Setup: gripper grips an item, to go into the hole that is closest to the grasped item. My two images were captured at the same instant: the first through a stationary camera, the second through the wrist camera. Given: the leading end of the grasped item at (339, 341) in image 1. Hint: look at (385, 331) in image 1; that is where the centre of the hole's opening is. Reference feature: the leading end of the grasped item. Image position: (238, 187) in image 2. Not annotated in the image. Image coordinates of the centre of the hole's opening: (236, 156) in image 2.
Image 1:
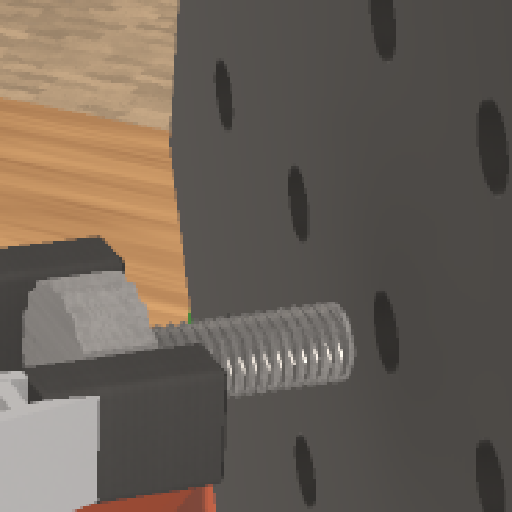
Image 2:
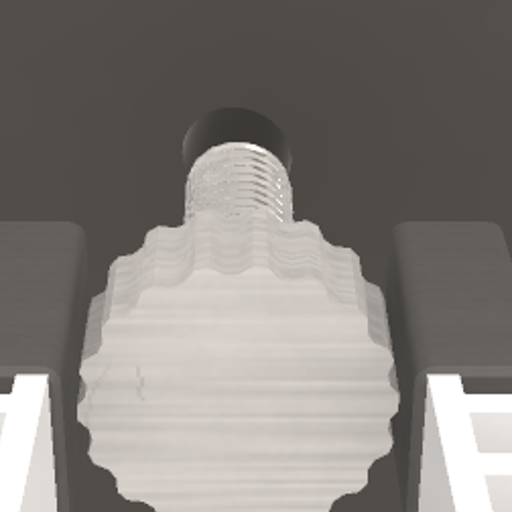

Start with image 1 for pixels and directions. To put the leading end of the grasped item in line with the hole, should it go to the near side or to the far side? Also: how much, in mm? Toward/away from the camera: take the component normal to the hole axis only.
1.0 mm to the far side

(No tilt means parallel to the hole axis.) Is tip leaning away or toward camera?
away

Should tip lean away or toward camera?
toward

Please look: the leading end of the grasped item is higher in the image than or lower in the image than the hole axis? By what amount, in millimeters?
0.3 mm lower
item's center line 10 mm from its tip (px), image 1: (263, 351)
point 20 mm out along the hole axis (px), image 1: (227, 354)
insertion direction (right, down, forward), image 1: [0.96, -0.15, 0.22]
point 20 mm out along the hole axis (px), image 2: (203, 269)
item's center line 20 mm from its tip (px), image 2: (238, 295)
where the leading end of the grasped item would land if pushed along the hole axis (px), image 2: (247, 155)
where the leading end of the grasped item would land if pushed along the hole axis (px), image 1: (388, 334)
